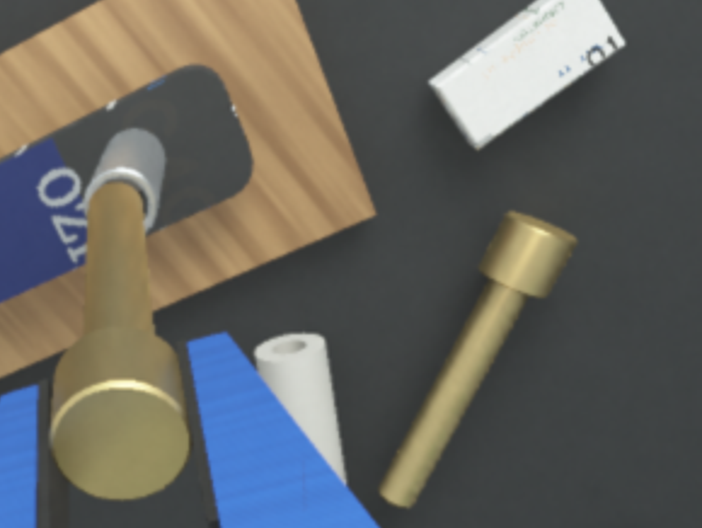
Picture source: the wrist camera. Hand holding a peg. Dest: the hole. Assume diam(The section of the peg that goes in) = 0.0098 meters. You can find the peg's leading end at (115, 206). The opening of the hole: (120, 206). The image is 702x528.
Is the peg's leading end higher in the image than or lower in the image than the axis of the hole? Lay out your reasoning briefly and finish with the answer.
Tip at (115, 206), hole at (120, 206)
Gap along the axis ≈ 4.6 mm
Pushed straight in, it lands at (117, 200)
Its miss has a component of 6.2 px up in the image
Scale that way ≈ 5.5 px/mm
Offset = 6.2 / 5.5 = 1.1 mm
Final answer: higher
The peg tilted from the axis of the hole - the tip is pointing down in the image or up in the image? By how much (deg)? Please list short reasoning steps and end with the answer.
Tip at (115, 206)
50 mm back along its center line: (118, 339)
If it were straight, that would be at (86, 294)
The difference has a component of 45.5 px down in the image
At about 7.04 px/mm, that's 45.5 / 7.04 = 6.5 mm
Its back end leans asin(6.5 / 50) = 7° that way, so its tip points up in the image
Final answer: up, 7°
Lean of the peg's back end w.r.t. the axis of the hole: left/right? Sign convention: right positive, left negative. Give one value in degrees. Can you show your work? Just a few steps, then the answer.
Tip at (115, 206)
50 mm back along its center line: (118, 339)
If it were straight, that would be at (86, 294)
The difference has a component of 31.8 px right
At about 7.39 px/mm, that's 31.8 / 7.39 = 4.3 mm
Its back end leans asin(4.3 / 50) = 5° that way, so its tip points left
Final answer: 5
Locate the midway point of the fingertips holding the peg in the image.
(119, 381)
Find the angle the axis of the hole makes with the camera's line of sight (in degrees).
14°
